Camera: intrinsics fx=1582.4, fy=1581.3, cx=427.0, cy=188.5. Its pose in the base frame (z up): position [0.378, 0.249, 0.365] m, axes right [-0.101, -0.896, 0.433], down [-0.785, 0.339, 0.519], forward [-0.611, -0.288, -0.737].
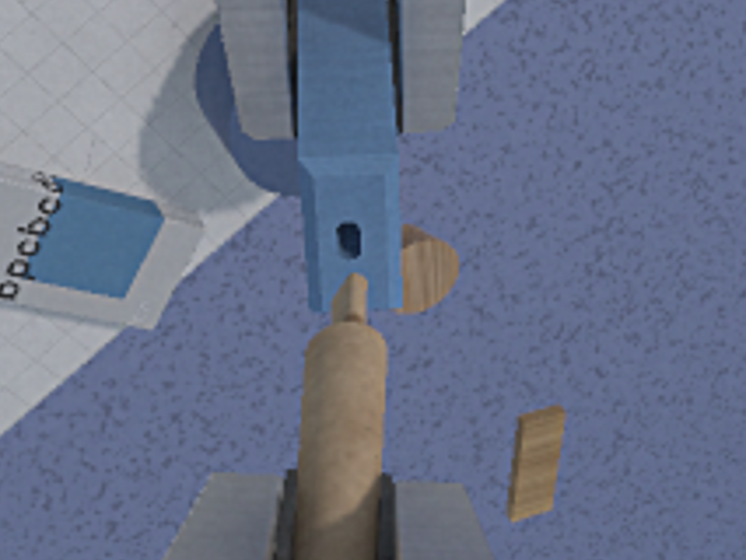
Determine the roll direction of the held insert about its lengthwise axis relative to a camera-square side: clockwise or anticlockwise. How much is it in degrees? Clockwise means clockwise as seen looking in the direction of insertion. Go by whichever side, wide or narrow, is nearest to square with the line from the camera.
Clockwise, 24°
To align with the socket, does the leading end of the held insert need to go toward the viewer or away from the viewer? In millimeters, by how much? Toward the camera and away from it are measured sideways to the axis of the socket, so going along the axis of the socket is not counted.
Away, 2.0 mm
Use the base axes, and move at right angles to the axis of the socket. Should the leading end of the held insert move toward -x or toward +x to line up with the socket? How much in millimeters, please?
-x, 2.0 mm
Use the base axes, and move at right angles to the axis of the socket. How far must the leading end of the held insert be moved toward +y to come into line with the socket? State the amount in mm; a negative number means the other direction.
+0.1
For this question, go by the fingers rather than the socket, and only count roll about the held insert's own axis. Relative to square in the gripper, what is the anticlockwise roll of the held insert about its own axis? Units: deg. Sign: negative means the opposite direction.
-24
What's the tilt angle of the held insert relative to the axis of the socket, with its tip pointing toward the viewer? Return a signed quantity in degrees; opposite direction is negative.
0
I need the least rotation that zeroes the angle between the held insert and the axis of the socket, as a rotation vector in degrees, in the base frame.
[3, 0, 0]
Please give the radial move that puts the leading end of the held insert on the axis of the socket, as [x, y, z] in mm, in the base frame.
[-2.0, 0.1, 0.0]
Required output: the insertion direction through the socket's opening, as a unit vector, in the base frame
[0.00, -0.38, -0.93]
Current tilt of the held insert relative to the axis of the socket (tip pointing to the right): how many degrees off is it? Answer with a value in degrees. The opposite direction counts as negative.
+3
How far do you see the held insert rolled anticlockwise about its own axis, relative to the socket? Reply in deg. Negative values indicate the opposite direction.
-29
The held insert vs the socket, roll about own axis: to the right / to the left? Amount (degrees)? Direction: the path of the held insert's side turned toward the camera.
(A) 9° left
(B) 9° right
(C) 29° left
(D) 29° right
D
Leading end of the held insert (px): (349, 290)
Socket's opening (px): (348, 241)
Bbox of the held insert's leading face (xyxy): [332, 272, 367, 307]
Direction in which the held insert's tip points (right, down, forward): [0.00, -0.61, 0.79]
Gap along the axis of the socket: 10.6 mm
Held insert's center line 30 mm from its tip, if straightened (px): (357, 508)
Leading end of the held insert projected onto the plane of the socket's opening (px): (347, 227)
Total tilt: 3°
